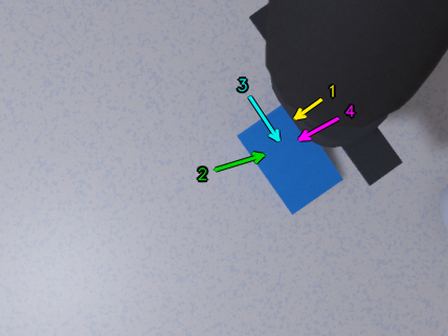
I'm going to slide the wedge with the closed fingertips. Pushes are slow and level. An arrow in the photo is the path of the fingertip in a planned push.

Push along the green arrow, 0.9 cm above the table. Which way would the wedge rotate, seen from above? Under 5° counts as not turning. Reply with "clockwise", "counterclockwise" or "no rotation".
no rotation
